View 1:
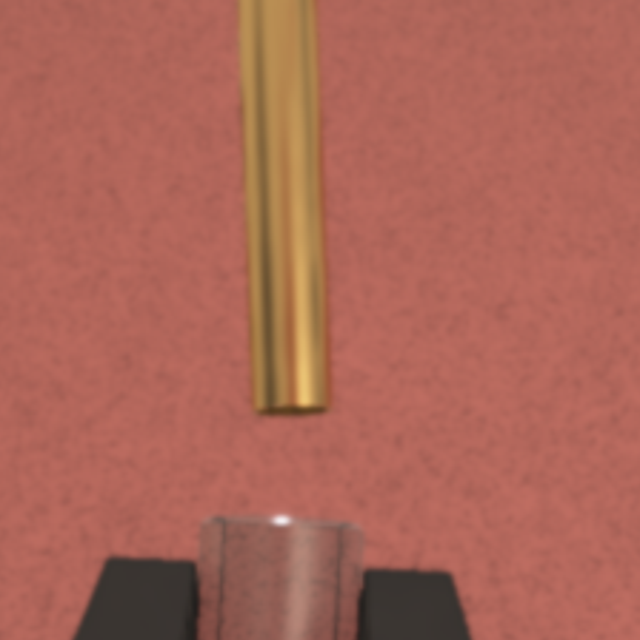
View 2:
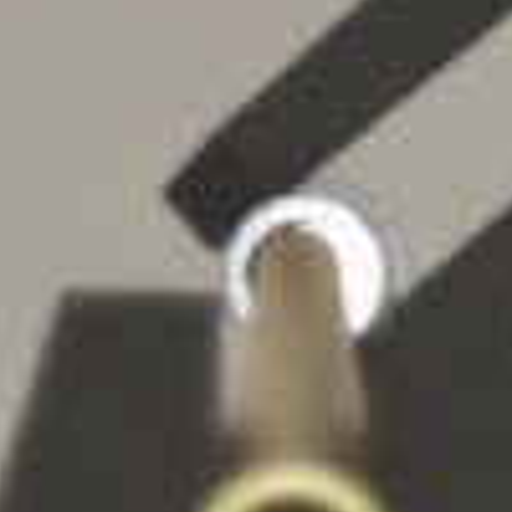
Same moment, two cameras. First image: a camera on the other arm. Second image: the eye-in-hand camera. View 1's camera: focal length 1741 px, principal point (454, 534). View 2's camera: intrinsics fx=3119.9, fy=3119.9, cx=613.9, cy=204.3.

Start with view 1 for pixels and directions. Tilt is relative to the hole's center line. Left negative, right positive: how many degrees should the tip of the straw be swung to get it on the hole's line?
-4.7°
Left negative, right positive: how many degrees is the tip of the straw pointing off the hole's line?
4.7°
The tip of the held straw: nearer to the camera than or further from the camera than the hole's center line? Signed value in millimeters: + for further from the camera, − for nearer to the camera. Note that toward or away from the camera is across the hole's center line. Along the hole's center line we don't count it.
0
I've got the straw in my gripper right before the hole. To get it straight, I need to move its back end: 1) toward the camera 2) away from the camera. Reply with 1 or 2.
1
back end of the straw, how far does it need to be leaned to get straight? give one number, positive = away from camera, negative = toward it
-1.8°
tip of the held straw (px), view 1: (292, 411)
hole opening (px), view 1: (282, 522)
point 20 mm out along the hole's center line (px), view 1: (296, 231)
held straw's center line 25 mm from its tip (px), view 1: (279, 53)
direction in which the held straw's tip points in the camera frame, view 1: [0.04, 1.00, -0.08]
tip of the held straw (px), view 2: (299, 269)
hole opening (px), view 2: (303, 275)
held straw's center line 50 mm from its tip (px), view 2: (297, 350)
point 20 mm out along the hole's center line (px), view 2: (293, 275)
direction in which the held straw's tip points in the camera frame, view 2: [-0.10, -0.06, 0.99]
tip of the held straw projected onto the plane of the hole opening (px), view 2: (303, 269)
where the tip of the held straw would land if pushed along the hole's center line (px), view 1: (287, 522)
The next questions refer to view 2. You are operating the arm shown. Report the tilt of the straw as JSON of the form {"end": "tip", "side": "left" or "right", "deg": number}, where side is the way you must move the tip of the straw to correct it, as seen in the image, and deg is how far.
{"end": "tip", "side": "right", "deg": 1.7}
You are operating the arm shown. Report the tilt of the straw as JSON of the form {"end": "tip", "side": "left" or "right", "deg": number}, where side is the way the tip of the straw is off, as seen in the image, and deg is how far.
{"end": "tip", "side": "left", "deg": 1.7}
